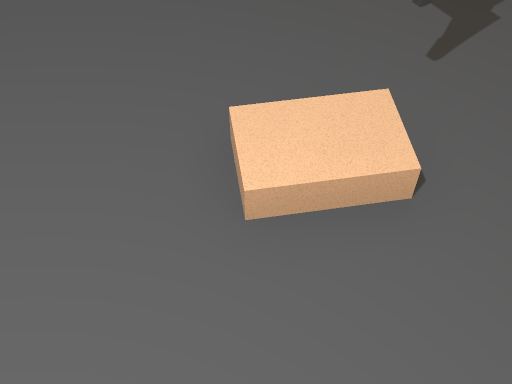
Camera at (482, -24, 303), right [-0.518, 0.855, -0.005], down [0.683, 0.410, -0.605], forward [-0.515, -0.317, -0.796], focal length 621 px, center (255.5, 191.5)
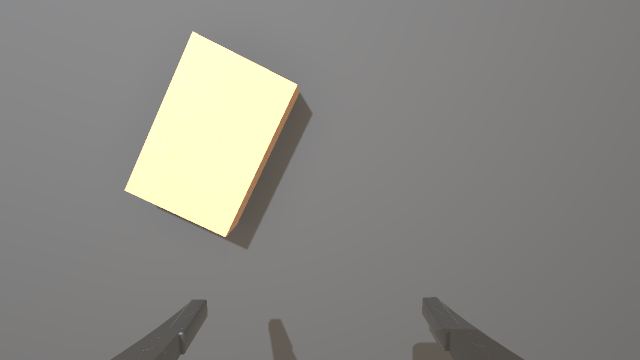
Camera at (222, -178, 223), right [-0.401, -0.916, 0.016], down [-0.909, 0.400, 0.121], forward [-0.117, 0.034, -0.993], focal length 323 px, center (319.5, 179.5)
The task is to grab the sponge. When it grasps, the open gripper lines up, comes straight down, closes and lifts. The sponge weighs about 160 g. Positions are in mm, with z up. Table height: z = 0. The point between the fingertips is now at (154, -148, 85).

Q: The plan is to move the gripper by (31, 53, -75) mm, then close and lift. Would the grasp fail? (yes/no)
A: yes

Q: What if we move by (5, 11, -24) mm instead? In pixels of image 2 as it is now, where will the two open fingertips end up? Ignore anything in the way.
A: (199, 284) and (383, 283)
